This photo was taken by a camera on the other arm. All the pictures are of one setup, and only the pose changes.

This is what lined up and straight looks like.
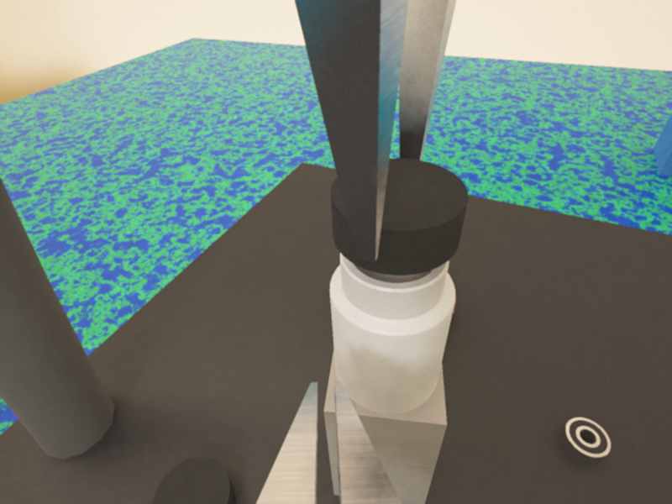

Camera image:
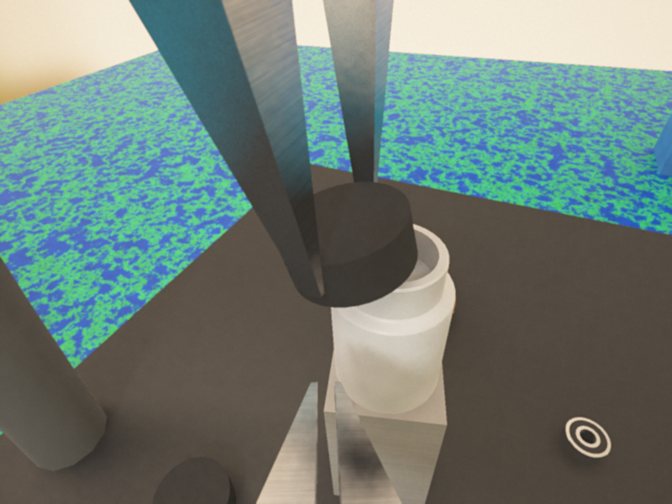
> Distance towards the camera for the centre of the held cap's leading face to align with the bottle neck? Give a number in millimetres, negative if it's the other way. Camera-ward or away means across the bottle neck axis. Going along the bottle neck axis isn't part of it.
-13.3

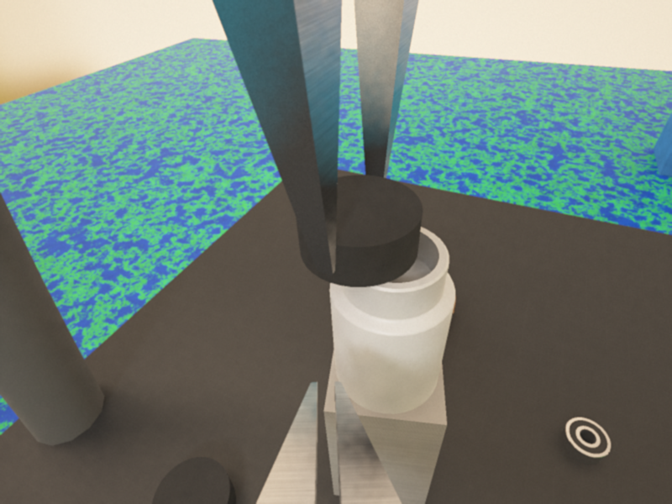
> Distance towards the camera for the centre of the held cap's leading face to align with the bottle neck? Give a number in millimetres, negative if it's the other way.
2.8

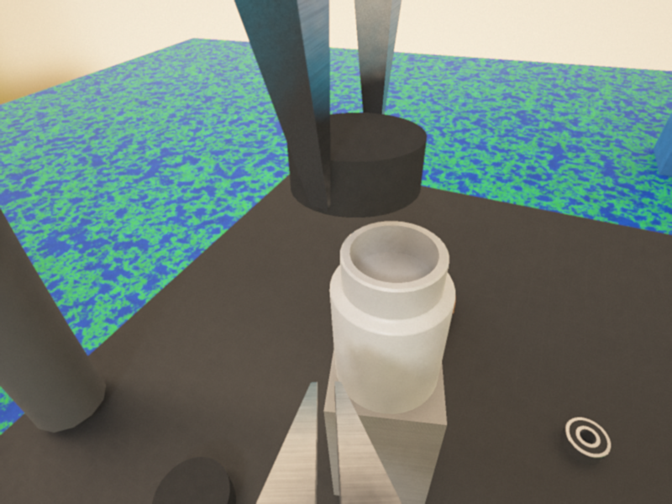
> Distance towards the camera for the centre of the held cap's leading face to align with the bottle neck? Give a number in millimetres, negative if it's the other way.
6.2

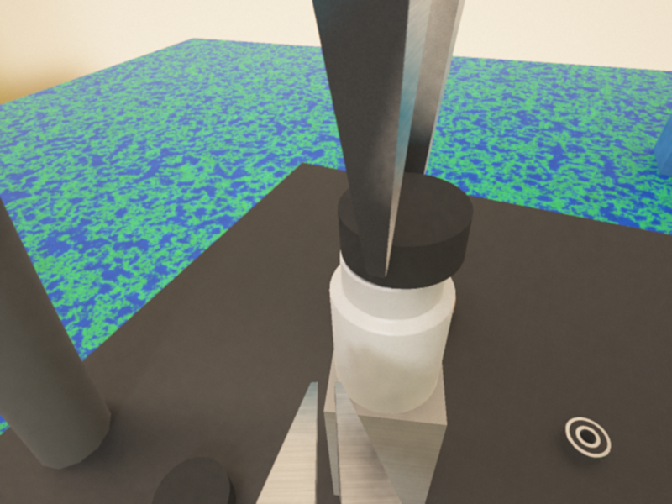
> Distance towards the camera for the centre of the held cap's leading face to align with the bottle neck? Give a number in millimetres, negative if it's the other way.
-1.0

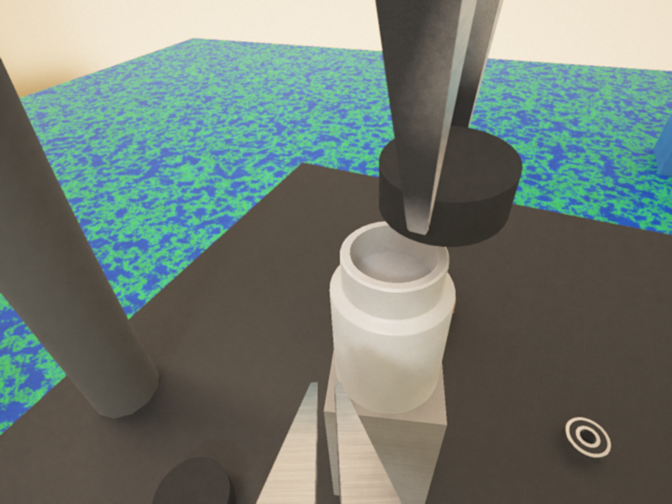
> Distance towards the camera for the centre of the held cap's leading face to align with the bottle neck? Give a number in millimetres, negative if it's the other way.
11.1

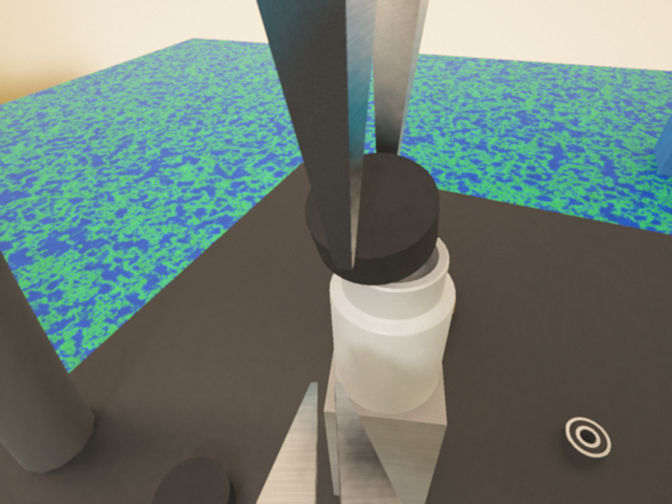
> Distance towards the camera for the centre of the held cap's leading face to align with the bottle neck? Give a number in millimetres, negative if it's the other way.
2.8

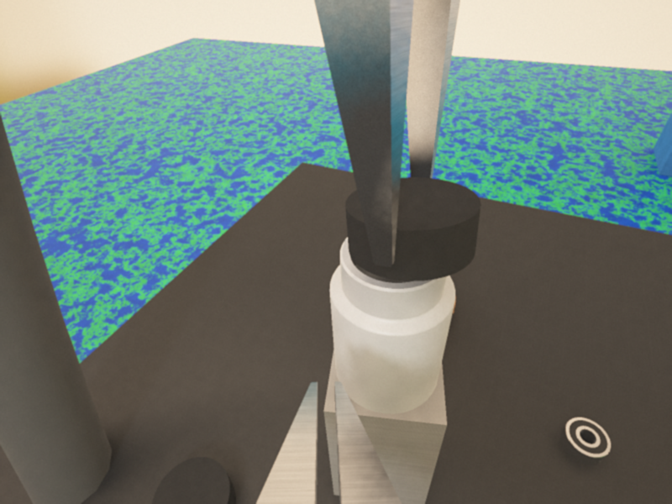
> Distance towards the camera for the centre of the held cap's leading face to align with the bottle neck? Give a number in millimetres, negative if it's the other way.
-1.6
